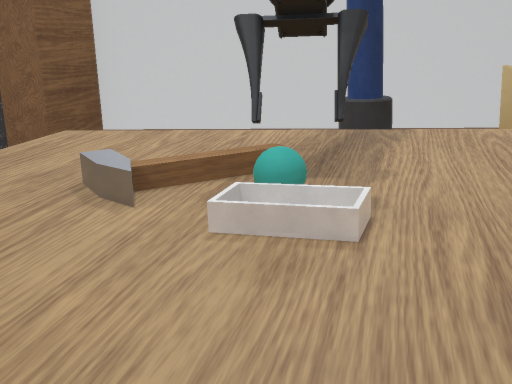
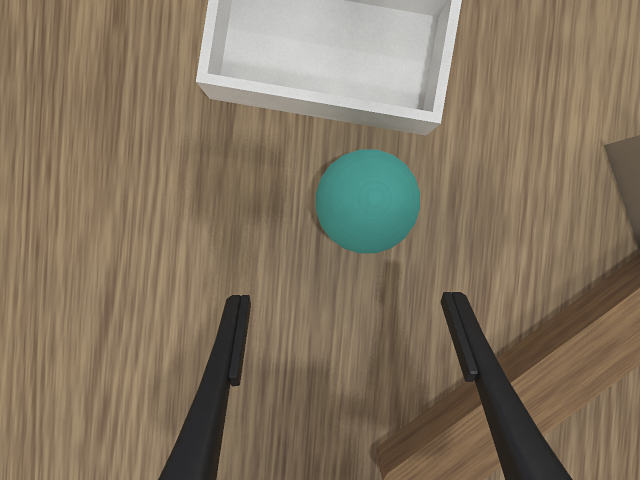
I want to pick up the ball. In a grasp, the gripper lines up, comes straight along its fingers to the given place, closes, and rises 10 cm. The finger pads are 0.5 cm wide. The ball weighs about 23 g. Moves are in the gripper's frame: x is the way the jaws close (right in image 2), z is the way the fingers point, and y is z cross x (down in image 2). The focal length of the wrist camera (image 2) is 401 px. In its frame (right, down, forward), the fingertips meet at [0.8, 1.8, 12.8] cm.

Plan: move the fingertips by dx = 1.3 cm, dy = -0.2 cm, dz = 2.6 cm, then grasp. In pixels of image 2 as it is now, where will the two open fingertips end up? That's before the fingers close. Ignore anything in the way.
[294, 239] and [462, 237]

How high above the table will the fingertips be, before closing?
3.9 cm

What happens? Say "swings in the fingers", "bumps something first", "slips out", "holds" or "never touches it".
never touches it

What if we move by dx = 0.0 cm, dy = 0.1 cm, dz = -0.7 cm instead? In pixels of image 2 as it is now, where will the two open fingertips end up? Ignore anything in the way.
[248, 320] and [446, 317]

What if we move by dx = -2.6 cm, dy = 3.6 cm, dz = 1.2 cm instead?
[198, 335] and [351, 333]

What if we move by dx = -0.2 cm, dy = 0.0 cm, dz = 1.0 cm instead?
[249, 275] and [429, 272]

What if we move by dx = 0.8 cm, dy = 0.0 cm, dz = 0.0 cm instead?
[276, 298] and [466, 296]

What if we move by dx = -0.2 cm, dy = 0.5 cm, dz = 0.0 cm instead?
[244, 308] and [431, 305]

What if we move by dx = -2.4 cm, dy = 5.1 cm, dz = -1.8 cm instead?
[196, 427] and [361, 424]

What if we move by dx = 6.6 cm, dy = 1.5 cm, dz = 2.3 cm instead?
[431, 275] and [587, 273]

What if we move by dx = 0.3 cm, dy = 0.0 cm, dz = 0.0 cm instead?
[260, 299] and [450, 296]
